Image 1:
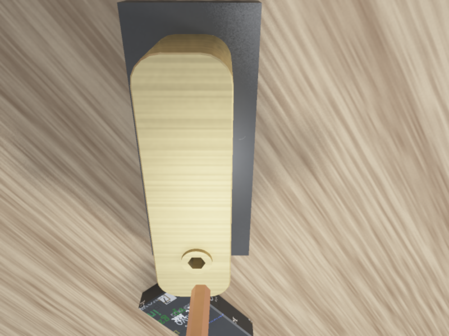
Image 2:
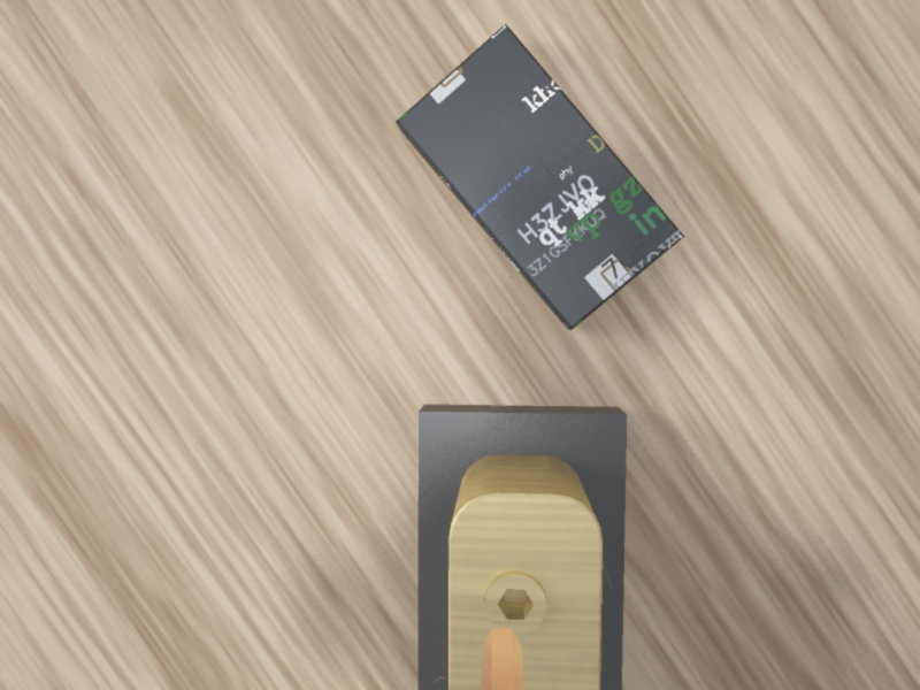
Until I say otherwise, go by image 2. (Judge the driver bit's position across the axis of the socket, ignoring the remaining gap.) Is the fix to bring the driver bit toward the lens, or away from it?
Toward the lens, 0.8 mm.
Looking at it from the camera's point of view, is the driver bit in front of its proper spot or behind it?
behind
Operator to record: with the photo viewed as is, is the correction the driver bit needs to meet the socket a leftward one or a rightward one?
Rightward
